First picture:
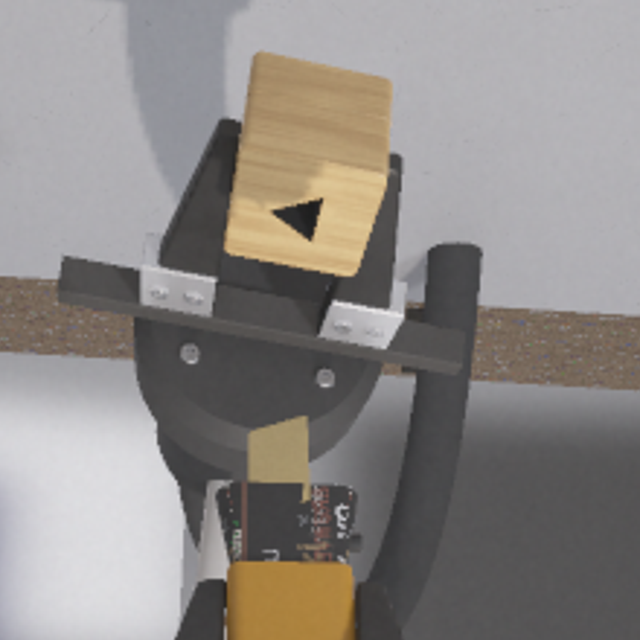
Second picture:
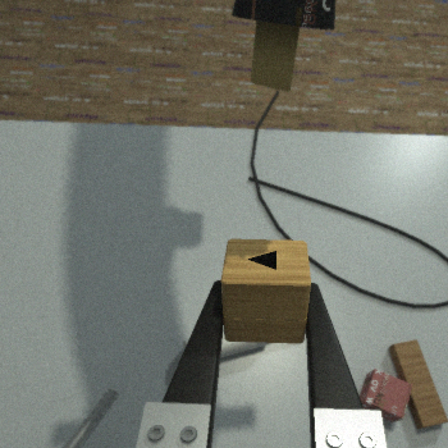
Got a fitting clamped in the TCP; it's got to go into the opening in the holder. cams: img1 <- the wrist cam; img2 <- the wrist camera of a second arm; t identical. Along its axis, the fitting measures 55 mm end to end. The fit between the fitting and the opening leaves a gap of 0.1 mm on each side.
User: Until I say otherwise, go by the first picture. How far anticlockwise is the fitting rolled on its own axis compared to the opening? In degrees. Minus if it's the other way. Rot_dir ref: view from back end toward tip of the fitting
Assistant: 4

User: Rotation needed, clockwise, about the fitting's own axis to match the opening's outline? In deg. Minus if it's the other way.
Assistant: 4

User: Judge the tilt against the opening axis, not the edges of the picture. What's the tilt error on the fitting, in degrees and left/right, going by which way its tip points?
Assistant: 6° left

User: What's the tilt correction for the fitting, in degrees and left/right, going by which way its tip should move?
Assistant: 6° right
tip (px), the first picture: (285, 432)
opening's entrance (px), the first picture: (301, 217)
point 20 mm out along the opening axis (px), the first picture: (292, 305)
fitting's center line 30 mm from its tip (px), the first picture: (289, 606)
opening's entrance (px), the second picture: (266, 259)
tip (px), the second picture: (275, 86)
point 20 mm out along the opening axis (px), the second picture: (268, 197)
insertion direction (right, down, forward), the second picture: [-0.01, 0.76, 0.65]
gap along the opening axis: 46.6 mm
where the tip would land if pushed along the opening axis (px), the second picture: (269, 256)
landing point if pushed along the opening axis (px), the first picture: (307, 211)
